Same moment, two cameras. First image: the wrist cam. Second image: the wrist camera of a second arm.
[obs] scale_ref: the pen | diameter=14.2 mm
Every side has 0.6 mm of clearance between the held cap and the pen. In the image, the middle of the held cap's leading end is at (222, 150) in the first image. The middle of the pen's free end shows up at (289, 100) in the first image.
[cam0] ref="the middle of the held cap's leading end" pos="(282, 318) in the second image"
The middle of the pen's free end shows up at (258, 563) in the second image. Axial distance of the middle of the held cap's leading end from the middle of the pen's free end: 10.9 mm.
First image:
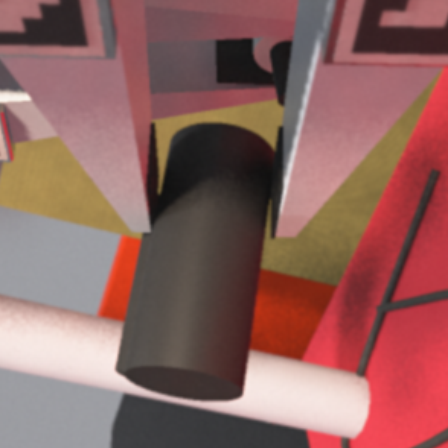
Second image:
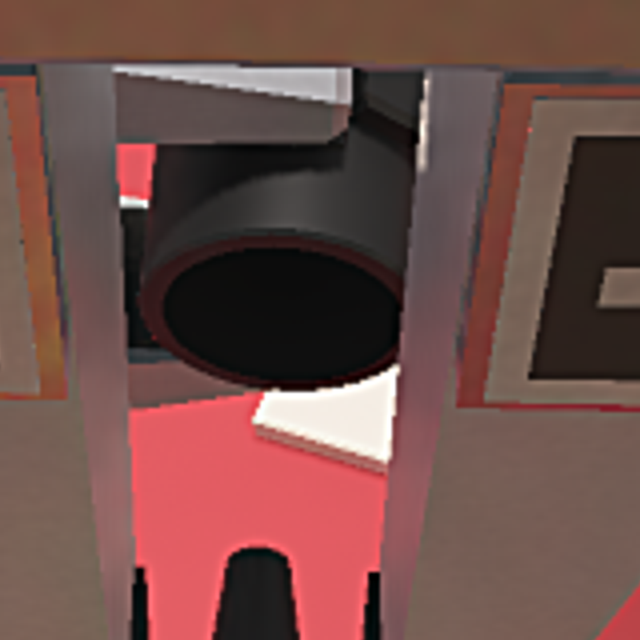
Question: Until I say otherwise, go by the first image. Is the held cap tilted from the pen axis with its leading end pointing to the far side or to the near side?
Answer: near side
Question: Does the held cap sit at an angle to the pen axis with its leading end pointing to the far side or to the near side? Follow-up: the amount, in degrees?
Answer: near side, 2°
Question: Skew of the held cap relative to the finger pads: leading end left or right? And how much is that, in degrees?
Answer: right, 7°
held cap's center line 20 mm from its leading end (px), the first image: (205, 255)
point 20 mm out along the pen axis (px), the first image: (291, 197)
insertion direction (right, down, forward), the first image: [0.05, -0.89, 0.46]
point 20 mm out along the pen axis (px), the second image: (265, 320)
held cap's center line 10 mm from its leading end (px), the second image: (293, 183)
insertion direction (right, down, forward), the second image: [-0.04, 0.91, -0.41]
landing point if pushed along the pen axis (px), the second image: (279, 461)
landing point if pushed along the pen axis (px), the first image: (224, 99)
